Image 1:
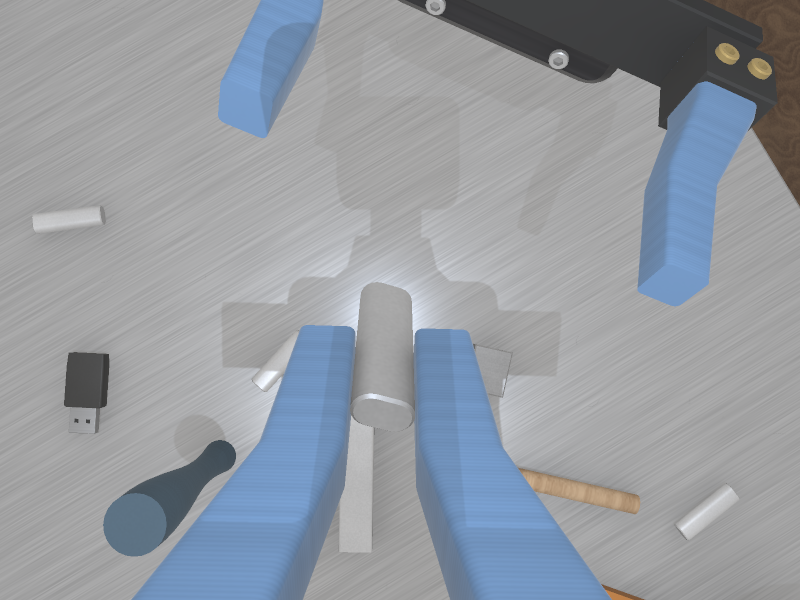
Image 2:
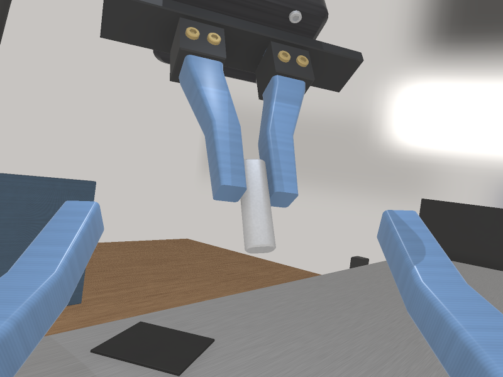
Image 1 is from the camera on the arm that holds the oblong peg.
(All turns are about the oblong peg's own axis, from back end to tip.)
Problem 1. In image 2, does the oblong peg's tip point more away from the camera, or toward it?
Toward
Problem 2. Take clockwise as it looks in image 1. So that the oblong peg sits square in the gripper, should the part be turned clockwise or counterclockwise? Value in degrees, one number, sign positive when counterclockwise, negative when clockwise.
17
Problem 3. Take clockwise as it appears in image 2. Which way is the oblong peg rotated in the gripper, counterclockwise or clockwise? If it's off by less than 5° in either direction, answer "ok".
Counterclockwise
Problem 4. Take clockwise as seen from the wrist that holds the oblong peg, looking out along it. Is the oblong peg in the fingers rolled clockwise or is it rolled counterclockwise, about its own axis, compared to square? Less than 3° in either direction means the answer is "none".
Clockwise
